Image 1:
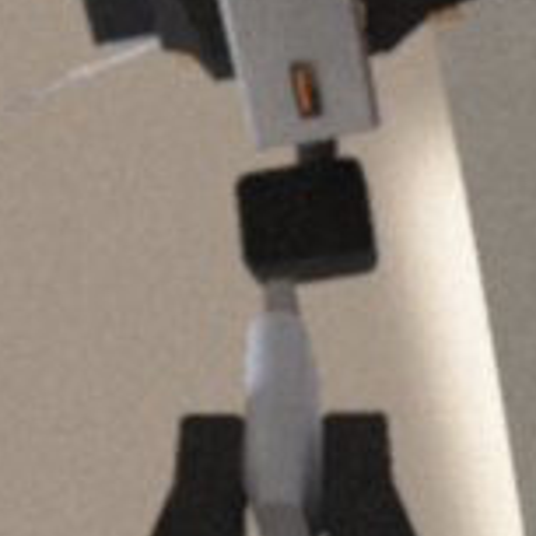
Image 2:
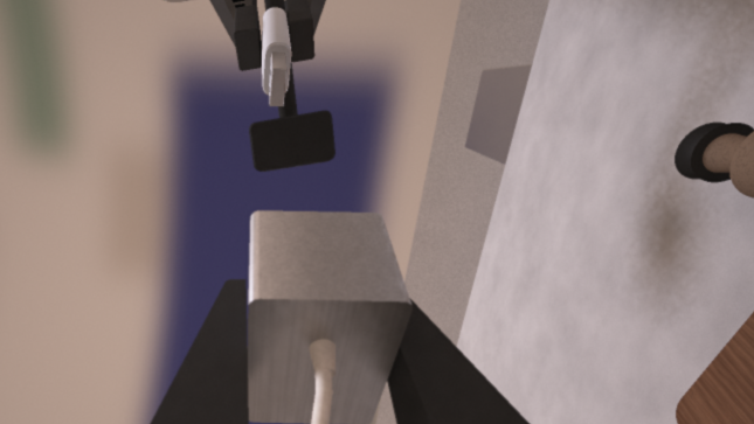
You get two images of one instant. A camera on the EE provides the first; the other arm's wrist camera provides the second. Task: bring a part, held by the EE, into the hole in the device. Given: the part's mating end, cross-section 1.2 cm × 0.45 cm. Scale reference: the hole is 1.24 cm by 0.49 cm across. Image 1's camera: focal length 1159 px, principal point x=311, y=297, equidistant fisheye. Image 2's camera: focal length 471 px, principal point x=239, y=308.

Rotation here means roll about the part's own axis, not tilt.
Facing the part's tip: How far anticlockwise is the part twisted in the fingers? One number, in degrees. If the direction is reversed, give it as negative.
-10.9
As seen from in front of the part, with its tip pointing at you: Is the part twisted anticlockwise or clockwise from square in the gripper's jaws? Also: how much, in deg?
10.9° clockwise
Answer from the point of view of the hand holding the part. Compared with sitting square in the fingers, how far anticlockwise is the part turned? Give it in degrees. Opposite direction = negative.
10.9
